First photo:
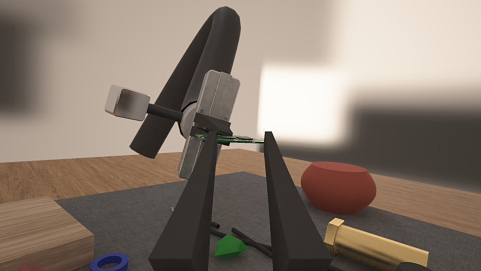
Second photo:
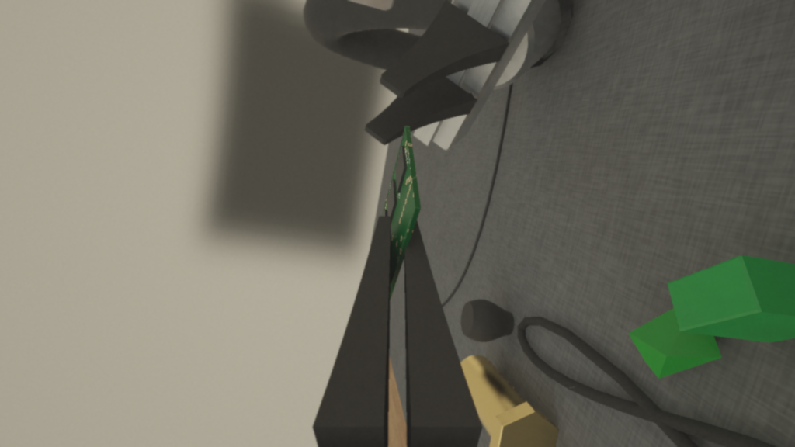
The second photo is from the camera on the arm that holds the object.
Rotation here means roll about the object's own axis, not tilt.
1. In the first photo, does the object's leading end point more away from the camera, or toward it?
toward
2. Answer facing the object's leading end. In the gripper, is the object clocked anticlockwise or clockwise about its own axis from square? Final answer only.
anticlockwise
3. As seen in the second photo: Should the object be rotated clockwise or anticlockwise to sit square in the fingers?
anticlockwise
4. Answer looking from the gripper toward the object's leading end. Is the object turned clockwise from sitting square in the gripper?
yes
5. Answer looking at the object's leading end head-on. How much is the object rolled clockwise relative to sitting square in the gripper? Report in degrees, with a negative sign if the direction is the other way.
-13
